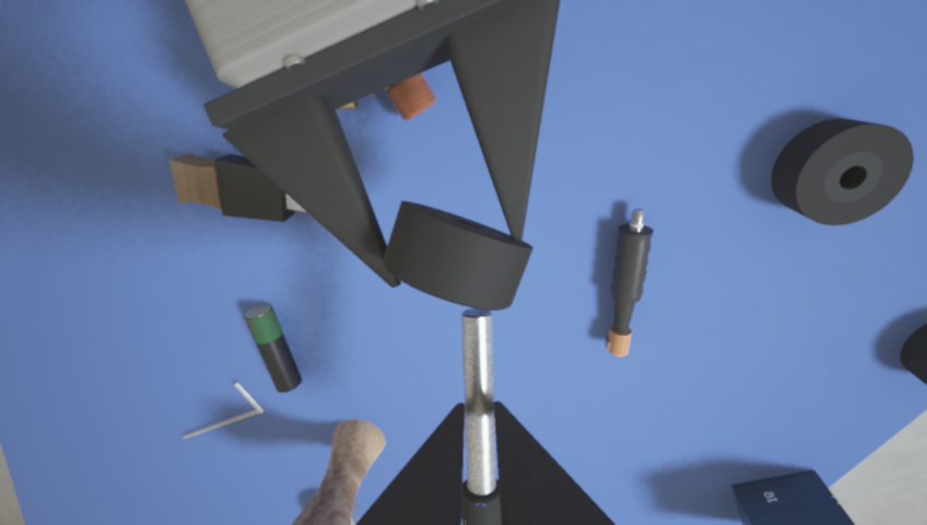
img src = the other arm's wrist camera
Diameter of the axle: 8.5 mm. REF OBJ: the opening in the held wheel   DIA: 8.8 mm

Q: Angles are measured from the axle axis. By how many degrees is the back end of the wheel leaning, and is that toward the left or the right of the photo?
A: 20.9°, toward the right.
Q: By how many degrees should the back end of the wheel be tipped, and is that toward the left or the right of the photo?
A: 20.9°, toward the left.
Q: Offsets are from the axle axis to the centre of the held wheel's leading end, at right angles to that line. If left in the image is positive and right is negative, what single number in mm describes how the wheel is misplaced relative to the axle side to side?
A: +7.6 mm
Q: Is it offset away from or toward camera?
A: Away
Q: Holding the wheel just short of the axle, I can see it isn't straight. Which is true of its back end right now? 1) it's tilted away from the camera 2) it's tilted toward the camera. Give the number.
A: 2
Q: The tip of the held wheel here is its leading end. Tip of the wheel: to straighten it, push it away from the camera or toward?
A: Toward
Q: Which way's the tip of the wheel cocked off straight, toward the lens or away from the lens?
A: Away
